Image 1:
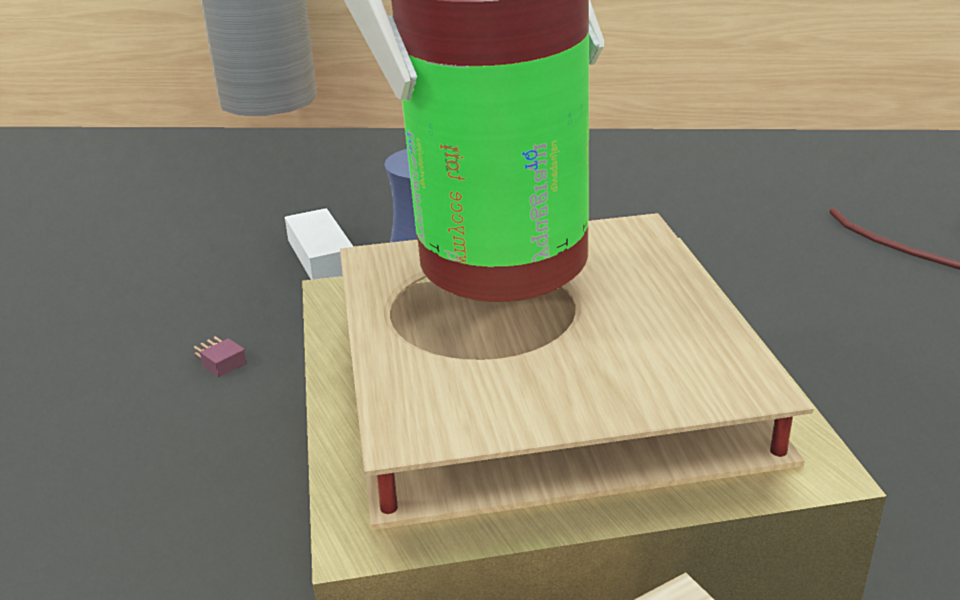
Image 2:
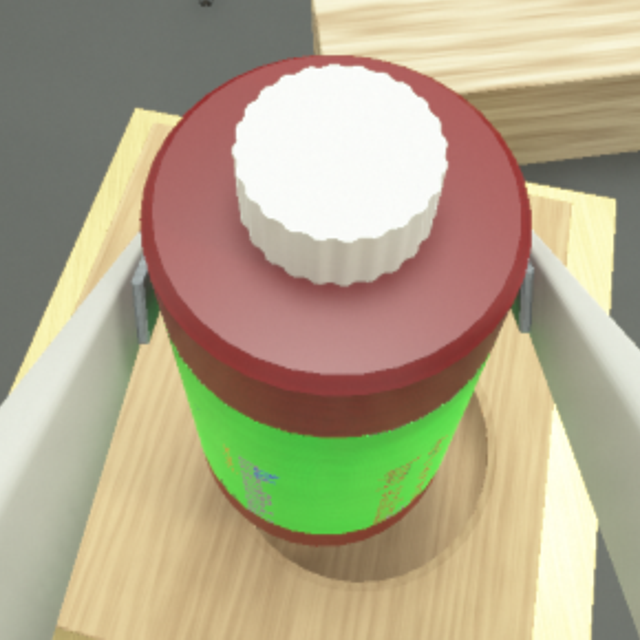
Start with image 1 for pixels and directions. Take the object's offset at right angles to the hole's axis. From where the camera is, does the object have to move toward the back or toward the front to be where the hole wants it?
front
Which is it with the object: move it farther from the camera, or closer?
Move it closer to the camera, 2.6 mm.
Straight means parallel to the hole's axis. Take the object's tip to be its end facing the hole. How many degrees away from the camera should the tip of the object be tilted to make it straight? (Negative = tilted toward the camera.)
-3°
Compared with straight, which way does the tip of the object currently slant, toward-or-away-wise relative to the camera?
Away from the camera
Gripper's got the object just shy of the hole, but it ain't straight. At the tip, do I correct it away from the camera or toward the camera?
Toward
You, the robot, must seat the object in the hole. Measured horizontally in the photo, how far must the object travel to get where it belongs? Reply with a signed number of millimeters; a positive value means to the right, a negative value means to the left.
-7.6 mm
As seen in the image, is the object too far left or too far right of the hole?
Too far right
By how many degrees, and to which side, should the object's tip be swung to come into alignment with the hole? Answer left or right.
2 degrees, left
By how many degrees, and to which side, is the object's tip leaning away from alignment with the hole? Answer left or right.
2 degrees, right
